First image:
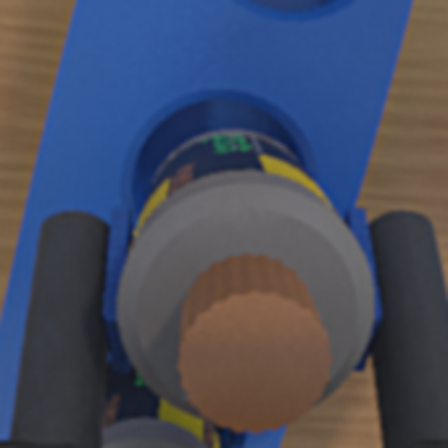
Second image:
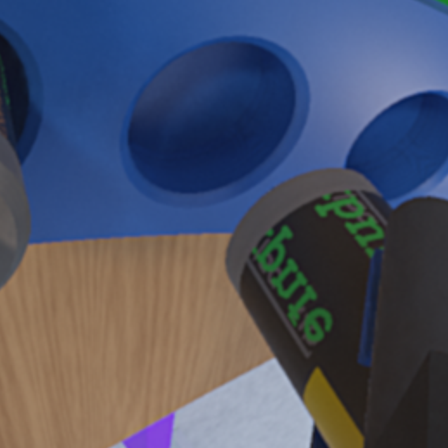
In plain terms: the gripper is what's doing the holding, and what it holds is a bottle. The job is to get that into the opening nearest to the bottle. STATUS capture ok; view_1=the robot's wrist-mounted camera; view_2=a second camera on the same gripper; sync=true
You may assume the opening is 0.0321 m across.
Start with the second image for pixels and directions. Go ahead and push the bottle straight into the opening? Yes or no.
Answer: Yes. It's lined up and straight, so slide it straight in.
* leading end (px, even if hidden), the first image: (231, 212)
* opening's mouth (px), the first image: (220, 189)
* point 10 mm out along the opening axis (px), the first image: (221, 199)
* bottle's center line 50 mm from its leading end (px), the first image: (249, 326)
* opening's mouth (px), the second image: (219, 127)
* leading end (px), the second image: (297, 228)
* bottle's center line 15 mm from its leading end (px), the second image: (348, 299)
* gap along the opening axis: 28.2 mm
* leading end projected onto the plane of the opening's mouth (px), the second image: (226, 131)
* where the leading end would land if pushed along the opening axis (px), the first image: (225, 180)

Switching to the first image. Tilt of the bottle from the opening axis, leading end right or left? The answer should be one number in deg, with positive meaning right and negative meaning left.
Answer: 0
